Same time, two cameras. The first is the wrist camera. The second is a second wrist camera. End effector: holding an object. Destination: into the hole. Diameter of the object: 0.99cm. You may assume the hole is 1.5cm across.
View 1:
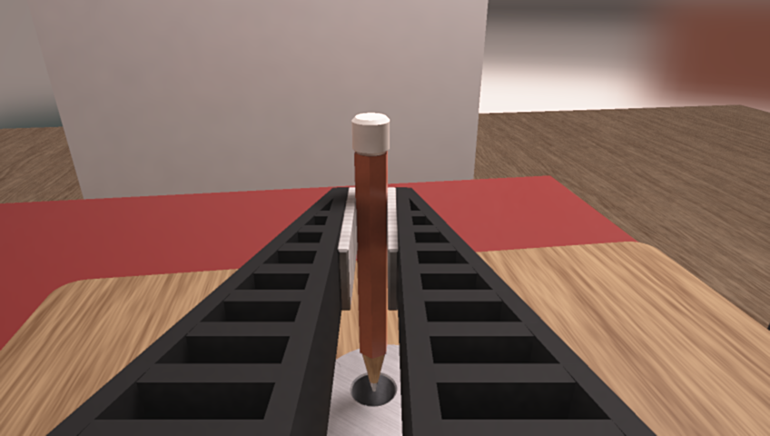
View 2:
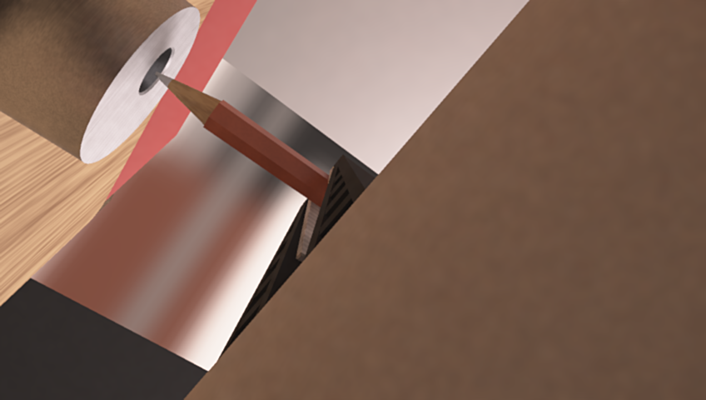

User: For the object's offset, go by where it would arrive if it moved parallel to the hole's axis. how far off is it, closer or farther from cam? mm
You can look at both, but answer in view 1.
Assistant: closer, 1 mm
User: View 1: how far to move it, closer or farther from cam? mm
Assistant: farther, 1 mm
